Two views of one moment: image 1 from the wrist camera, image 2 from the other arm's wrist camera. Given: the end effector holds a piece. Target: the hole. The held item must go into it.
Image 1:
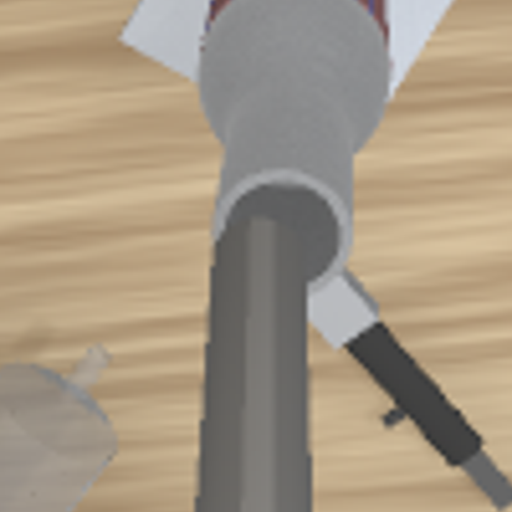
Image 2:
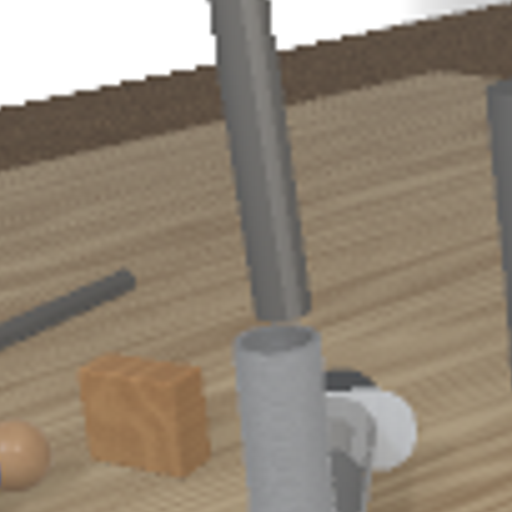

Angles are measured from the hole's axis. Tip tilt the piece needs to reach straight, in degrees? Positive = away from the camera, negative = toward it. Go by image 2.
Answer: +2°
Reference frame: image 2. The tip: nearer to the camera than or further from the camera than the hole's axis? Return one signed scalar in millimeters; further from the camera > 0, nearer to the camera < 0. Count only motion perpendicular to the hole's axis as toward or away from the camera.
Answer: 2
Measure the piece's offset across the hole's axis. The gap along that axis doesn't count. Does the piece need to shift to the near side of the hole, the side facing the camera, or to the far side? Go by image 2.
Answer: near
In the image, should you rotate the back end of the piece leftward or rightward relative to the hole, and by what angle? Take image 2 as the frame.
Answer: Rightward, 3°
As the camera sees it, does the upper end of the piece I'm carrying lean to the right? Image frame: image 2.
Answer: No
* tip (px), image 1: (258, 259)
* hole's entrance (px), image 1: (281, 235)
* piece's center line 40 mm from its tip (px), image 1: (254, 462)
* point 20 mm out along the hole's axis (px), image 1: (276, 313)
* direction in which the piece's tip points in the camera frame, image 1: [0.00, -0.39, 0.92]
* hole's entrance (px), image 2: (276, 339)
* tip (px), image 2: (283, 312)
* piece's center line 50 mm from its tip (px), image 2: (241, 24)
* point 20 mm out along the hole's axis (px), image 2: (266, 230)
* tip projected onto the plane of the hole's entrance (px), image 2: (285, 334)
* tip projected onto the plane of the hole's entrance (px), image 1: (259, 244)
